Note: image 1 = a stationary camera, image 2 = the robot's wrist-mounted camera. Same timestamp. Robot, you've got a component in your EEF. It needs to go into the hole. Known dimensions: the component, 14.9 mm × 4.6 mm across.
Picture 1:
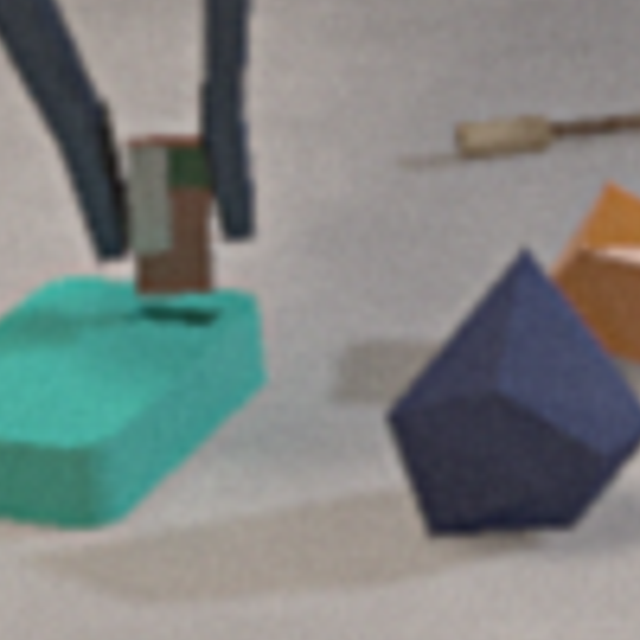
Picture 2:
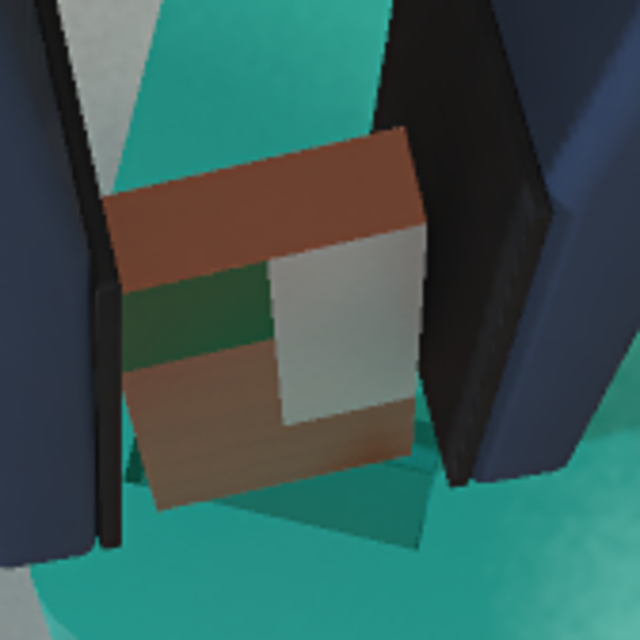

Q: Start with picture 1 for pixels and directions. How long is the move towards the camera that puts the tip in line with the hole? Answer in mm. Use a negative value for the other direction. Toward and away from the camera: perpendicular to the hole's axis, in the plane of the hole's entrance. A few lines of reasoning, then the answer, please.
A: Picture 1: tip at [176, 291], hole at [174, 314]
Picture 2: tip at [275, 445], hole at [285, 454]
Let g be the gap along the axis, d the offset away from picture 1's camera, and s the offset to the right in picture 1
s ≈ 0.9 mm
In picture 1 it looks 4.4 mm out along the axis: 0.92 g + 0.38 d = 4.4
In picture 2 it looks 0.4 mm out along the axis: 0.3 g - 0.89 d - 0.34 s = 0.4
Solving: g = 4.5 mm, d = 0.7 mm
Answer: +0.7

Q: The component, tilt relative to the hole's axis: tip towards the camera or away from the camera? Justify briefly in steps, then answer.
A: If it were straight, the component would be seen about 68° from end-on
It's seen about 66° from end-on
Its tail end leans 68 - 66 = 2° towards the camera, so its tip points away from the camera
Answer: away

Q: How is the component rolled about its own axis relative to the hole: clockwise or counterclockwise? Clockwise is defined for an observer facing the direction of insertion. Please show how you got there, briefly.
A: Across its tip, its midline runs from [136, 292] to [215, 289]
Matched to the hole, that would run from [141, 285] to [211, 297]
So it's rolled about 26° counterclockwise
Answer: counterclockwise

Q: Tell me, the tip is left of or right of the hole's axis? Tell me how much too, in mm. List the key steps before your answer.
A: Tip at [176, 291], hole at [174, 314]
Gap along the axis ≈ 4.5 mm
Pushed straight in, it lands at [178, 312]
Its miss has a component of 4.7 px right
Scale that way ≈ 5.29 px/mm
Offset = 4.7 / 5.29 = 0.9 mm
Answer: 0.9 mm right

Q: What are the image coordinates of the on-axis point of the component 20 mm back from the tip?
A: [169, 193]

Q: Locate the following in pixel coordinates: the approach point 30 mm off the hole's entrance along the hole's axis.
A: [156, 165]

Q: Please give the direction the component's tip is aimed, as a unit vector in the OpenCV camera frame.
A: [0.02, 0.88, 0.47]

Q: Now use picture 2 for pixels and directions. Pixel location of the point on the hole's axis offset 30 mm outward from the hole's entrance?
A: [301, 254]

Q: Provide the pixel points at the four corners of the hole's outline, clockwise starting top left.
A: [154, 358], [447, 426], [417, 550], [122, 481]

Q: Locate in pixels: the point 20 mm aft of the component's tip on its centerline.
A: [260, 307]

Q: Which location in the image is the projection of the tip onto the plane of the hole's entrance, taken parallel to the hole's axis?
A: [274, 469]
